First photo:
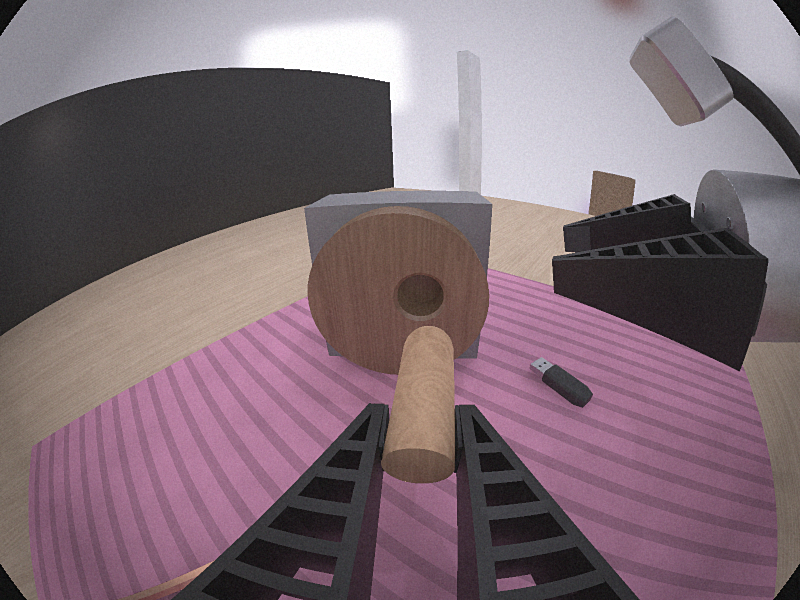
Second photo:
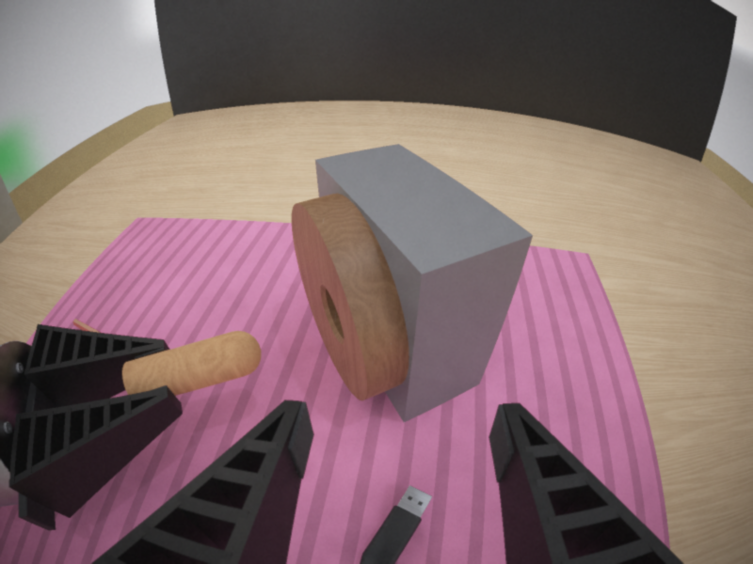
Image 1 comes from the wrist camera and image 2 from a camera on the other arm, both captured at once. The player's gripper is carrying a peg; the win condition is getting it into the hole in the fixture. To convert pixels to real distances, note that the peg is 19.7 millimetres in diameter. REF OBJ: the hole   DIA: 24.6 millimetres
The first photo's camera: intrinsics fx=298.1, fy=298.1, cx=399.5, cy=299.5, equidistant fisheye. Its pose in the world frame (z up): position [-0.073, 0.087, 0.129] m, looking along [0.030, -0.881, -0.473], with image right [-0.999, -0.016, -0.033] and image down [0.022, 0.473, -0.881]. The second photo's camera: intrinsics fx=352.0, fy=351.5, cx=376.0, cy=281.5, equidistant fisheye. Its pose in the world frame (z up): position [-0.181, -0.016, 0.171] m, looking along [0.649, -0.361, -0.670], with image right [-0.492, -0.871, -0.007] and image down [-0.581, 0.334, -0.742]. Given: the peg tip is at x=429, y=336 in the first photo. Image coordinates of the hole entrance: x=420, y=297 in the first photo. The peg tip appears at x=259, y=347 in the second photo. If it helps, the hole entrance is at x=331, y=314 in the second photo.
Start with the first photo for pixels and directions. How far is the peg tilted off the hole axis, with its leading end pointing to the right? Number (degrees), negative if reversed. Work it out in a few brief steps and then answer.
Leading end at x=429, y=336
50 mm back along its center line: x=421, y=434
If it were straight, that would be at x=430, y=434
The difference has a component of 9.4 px to the left
At about 3.44 px/mm, that's 9.4 / 3.44 = 2.7 mm
Its tail end leans asin(2.7 / 50) = 3° that way, so its leading end points to the right
Answer: 3
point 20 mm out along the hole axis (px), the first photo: x=419, y=318
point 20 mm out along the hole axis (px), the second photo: x=289, y=329
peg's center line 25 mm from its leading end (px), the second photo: x=205, y=363
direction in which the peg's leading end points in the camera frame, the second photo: [0.92, -0.27, 0.29]
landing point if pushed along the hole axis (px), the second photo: x=335, y=321
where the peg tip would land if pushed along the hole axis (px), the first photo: x=428, y=297

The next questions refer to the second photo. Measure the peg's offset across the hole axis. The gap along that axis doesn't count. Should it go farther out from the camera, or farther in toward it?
Farther out from the camera, 2.8 mm.

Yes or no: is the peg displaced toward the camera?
Yes
